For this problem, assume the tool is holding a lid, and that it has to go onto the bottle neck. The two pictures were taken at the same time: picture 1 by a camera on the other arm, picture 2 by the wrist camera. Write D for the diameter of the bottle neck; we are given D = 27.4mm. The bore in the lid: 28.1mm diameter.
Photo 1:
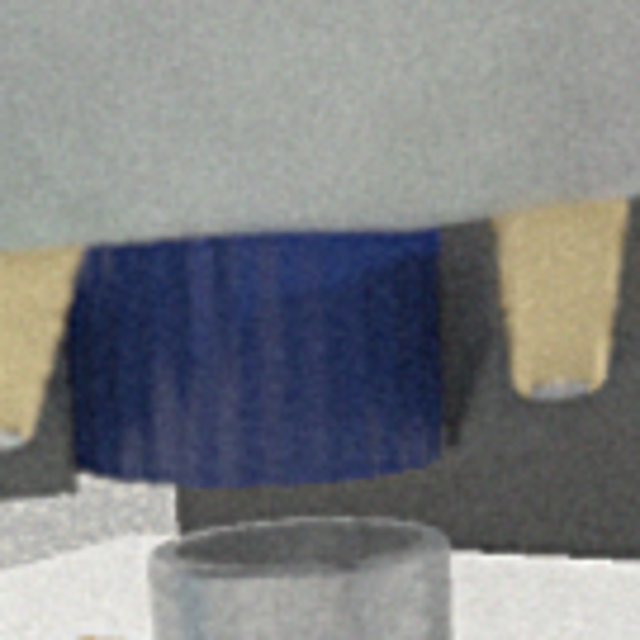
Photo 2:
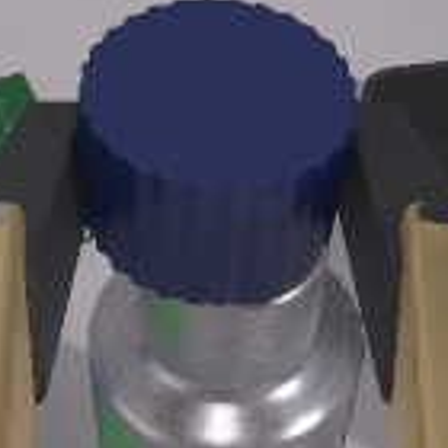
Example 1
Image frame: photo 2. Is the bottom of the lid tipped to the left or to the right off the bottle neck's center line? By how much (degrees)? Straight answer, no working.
2 degrees left
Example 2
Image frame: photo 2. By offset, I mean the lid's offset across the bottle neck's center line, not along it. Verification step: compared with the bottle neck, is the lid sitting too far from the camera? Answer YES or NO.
NO
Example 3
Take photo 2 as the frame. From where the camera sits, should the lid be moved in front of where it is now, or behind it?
behind
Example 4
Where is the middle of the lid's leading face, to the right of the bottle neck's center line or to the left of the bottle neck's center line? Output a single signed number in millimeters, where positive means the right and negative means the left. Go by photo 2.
-3.2
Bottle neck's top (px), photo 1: (297, 543)
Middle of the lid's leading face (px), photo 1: (257, 458)
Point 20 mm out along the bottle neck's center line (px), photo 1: (284, 321)
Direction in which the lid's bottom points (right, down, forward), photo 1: [0.03, 0.98, 0.19]
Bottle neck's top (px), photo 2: (232, 227)
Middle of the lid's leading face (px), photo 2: (209, 201)
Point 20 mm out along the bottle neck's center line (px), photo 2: (238, 127)
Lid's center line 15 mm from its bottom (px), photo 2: (216, 122)
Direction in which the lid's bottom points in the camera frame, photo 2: [-0.05, 0.71, 0.70]
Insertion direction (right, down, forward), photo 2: [-0.02, 0.71, 0.70]
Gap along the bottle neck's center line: 8.3 mm
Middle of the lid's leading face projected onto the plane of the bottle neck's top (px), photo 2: (208, 241)
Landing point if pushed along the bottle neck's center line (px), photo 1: (262, 550)
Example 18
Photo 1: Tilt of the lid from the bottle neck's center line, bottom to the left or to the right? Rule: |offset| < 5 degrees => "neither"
neither
